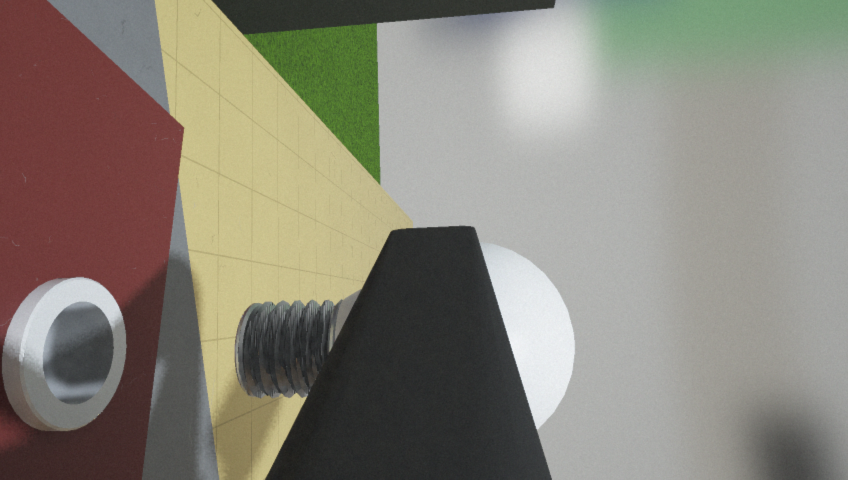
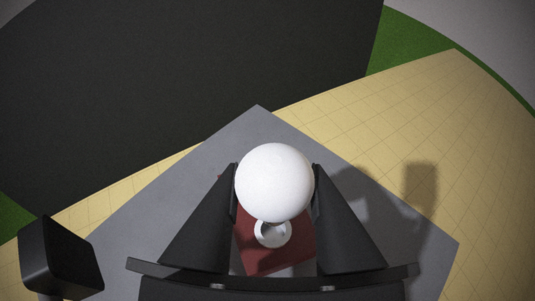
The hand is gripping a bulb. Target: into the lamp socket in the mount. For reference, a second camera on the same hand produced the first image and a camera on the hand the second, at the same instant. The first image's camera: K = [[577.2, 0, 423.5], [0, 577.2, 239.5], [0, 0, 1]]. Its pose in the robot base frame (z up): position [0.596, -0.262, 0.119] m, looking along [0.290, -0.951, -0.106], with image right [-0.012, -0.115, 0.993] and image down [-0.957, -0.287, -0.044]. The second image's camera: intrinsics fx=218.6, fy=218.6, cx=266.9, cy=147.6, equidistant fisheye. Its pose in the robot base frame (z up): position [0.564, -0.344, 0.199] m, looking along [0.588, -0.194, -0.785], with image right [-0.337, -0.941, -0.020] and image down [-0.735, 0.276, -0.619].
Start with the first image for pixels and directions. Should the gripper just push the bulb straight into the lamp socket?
Yes. It's lined up and straight, so slide it straight in.

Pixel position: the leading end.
(253, 349)

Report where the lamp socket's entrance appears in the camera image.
(81, 352)

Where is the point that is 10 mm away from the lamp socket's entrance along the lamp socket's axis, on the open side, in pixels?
(132, 350)

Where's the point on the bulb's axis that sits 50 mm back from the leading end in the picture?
(540, 342)

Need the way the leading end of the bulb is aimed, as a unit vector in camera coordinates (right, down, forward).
[-0.99, 0.04, 0.11]

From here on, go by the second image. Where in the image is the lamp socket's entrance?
(273, 229)

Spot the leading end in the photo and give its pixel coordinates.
(274, 213)

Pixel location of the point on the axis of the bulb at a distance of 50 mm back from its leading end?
(274, 167)

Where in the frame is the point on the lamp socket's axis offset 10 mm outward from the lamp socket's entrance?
(273, 225)

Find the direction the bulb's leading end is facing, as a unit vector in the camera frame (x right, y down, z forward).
[0.02, 0.62, 0.79]

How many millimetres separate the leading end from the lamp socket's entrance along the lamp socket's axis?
32.4 mm

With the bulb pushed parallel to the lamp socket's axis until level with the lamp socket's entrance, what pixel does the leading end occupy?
(273, 229)

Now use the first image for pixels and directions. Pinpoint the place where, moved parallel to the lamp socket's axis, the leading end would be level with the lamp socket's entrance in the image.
(82, 353)

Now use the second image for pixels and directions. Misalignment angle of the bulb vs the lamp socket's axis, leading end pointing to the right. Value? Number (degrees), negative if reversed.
0.0
